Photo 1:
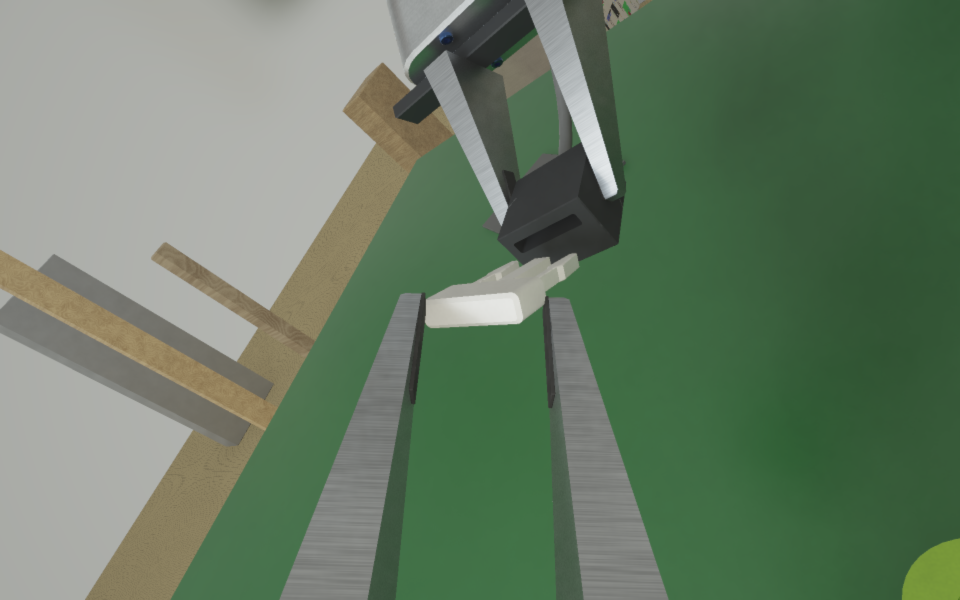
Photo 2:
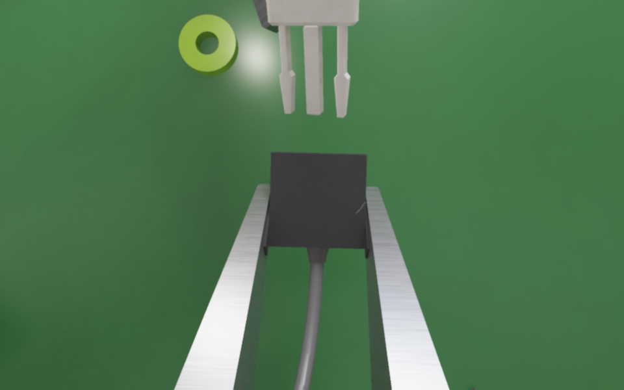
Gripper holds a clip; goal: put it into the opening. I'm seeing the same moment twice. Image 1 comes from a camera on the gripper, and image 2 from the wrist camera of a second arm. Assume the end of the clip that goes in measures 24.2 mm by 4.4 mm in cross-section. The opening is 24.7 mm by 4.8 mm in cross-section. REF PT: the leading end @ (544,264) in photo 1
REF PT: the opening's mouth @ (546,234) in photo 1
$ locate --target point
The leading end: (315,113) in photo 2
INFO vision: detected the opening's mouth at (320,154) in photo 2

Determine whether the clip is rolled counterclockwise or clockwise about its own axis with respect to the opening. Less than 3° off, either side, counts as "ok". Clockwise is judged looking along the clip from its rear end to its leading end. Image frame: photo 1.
clockwise

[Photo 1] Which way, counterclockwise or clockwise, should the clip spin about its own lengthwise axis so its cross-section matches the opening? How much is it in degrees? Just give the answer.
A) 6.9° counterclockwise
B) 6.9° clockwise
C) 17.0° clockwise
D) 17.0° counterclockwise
D

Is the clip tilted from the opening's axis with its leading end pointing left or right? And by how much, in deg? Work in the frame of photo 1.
20.4° right

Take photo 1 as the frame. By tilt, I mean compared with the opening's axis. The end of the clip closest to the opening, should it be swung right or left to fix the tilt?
It should be swung left.

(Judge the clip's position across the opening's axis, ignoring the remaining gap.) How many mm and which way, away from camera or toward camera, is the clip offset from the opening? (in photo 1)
1.5 mm toward the camera.

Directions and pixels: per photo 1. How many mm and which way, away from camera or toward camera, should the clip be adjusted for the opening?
1.5 mm away from the camera.

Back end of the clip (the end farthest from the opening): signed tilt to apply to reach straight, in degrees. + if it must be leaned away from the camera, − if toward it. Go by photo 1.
23.4°

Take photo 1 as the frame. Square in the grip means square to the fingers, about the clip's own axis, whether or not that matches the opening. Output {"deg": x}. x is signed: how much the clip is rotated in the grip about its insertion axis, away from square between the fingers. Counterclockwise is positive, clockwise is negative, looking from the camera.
{"deg": 17.2}

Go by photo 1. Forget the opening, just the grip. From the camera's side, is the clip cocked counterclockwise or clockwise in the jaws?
counterclockwise
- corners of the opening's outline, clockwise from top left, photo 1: (512,244), (573,213), (583,223), (522,253)
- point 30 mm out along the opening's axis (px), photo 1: (529,305)
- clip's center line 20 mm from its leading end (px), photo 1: (512,284)
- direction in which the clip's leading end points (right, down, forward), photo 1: [0.51, -0.33, 0.80]
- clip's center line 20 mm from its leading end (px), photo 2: (313,53)
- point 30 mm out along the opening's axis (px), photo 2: (322,70)
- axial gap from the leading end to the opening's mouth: 14.6 mm
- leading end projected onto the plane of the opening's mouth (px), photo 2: (314,154)
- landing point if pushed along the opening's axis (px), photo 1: (552,231)

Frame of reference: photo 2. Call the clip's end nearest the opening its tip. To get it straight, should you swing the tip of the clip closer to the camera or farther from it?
closer

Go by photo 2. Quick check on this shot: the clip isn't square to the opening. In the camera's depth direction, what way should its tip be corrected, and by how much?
Toward the camera, 30.5°

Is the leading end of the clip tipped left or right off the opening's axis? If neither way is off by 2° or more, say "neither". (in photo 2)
right

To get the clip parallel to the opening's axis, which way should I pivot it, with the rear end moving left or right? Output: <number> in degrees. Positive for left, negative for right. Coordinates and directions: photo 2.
-2.8
